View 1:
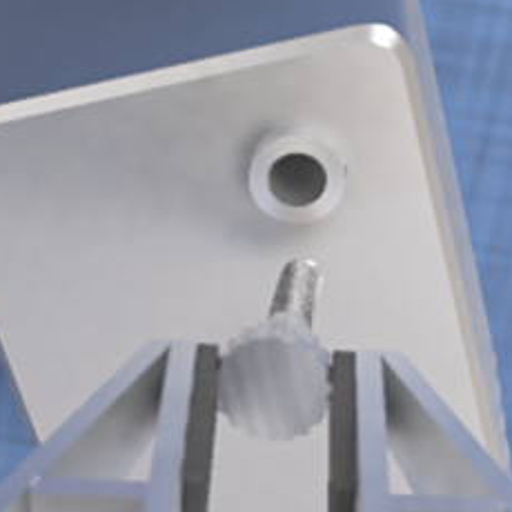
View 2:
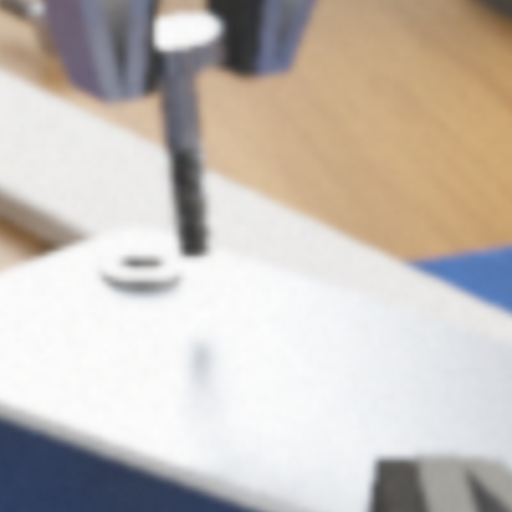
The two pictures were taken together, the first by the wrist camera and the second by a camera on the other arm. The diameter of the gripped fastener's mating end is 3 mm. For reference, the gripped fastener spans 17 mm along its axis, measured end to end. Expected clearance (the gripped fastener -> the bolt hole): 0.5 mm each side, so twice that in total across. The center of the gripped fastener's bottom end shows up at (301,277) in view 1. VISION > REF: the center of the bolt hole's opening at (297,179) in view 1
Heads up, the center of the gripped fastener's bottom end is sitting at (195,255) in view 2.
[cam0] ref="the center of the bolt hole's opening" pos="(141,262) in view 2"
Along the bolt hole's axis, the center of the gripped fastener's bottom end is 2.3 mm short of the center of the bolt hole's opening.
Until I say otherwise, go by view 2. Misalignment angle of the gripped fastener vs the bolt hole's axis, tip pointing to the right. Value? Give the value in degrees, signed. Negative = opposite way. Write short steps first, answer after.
Tip at (195,255)
10 mm back along its center line: (181,124)
If it were straight, that would be at (198,124)
The difference has a component of 17.5 px to the left
At about 13.97 px/mm, that's 17.5 / 13.97 = 1.3 mm
Its tail end leans asin(1.3 / 10) = 7° that way, so its tip points to the right
Final answer: 7
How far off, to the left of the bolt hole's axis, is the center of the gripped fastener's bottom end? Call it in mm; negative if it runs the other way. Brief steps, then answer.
Tip at (195,255), bolt hole at (141,262)
Gap along the axis ≈ 2.3 mm
Pushed straight in, it lands at (194,285)
Its miss has a component of 53.3 px to the right
Scale that way ≈ 13.54 px/mm
Offset = 53.3 / 13.54 = 3.9 mm
Final answer: -3.9
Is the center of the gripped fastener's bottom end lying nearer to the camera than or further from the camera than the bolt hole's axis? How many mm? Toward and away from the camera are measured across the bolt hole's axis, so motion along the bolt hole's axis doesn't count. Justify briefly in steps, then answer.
View 2: tip at (195,255), bolt hole at (141,262)
View 1: tip at (301,277), bolt hole at (297,179)
Let g be the gap along the axis, d the offset away from view 2's camera, and s the offset to the right in view 2
s ≈ 3.9 mm
In view 2 it looks 0.5 mm out along the axis: 0.94 g + 0.34 d = 0.5
In view 1 it looks 6.6 mm out along the axis: 0.44 g - 0.74 d + 0.51 s = 6.6
Solving: g = 2.3 mm, d = -4.9 mm
Final answer: Nearer, 4.9 mm
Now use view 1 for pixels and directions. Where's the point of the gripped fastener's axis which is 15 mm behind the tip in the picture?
(275,377)
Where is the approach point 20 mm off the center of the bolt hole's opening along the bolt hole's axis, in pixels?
(291,331)
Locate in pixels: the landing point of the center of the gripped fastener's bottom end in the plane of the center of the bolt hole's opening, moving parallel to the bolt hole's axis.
(301,261)
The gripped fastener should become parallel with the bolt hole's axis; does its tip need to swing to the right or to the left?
Left
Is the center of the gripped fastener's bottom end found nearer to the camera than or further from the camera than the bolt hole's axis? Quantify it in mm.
Further, 6.2 mm
